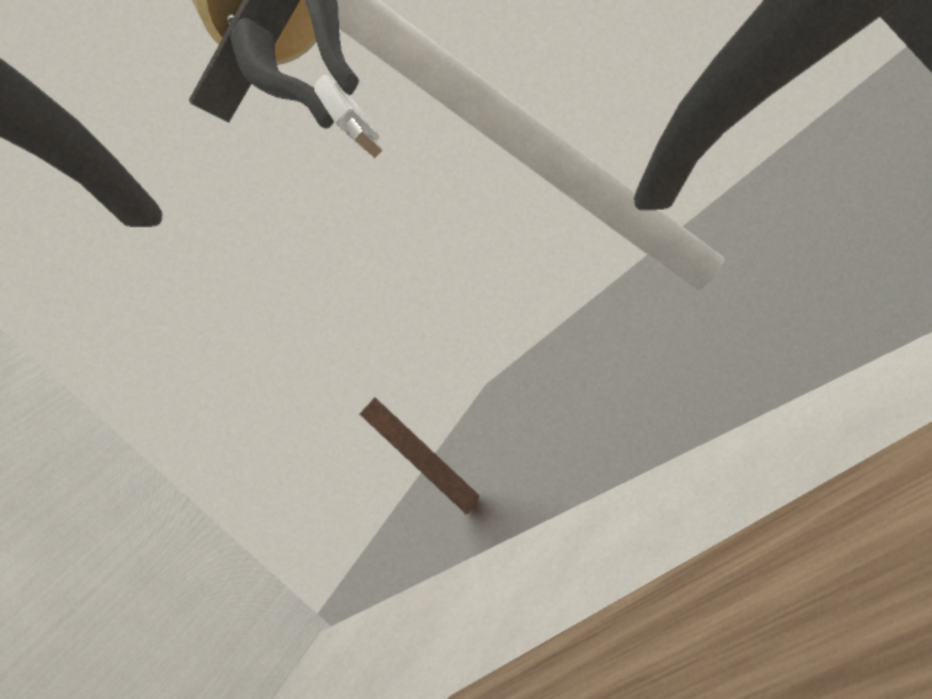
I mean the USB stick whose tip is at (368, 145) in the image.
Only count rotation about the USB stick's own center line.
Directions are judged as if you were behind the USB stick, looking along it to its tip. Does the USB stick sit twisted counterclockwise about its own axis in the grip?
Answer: Yes
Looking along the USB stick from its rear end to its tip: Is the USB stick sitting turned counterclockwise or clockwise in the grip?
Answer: Counterclockwise
